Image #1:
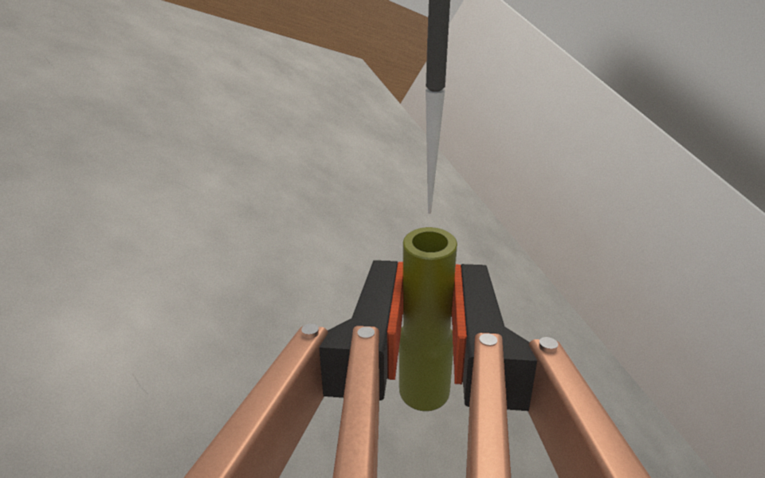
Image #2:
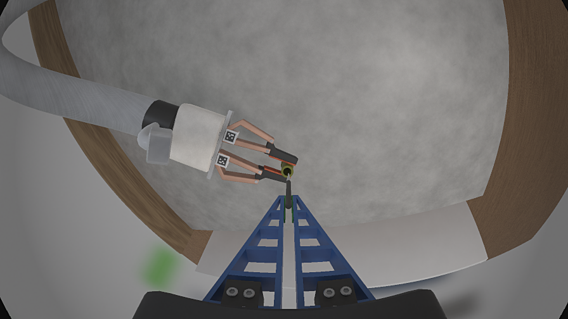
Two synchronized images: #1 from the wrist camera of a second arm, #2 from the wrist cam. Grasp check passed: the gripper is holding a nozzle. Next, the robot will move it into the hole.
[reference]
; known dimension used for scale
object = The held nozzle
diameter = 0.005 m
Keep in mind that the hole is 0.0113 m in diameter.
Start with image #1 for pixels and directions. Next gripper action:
It's lined up and straight, so guide it straight in.
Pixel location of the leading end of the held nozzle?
[429, 212]
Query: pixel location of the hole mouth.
[430, 241]
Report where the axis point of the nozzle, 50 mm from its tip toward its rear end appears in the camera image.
[437, 40]
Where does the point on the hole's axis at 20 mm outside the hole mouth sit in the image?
[432, 185]
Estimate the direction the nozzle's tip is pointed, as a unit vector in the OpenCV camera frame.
[0.02, 0.81, 0.58]
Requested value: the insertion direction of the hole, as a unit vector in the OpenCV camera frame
[0.03, 0.82, 0.58]
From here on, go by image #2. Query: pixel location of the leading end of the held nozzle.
[288, 173]
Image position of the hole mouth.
[287, 171]
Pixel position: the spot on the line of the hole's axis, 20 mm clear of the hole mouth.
[287, 175]
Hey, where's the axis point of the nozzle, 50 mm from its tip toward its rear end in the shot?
[288, 185]
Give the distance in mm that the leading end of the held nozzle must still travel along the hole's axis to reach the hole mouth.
10 mm
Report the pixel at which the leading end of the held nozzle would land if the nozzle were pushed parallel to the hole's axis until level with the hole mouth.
[288, 171]
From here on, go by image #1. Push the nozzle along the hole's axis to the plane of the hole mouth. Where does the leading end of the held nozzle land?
[428, 238]
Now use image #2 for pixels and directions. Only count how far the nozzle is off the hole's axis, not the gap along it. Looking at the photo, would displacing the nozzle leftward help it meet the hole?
Yes
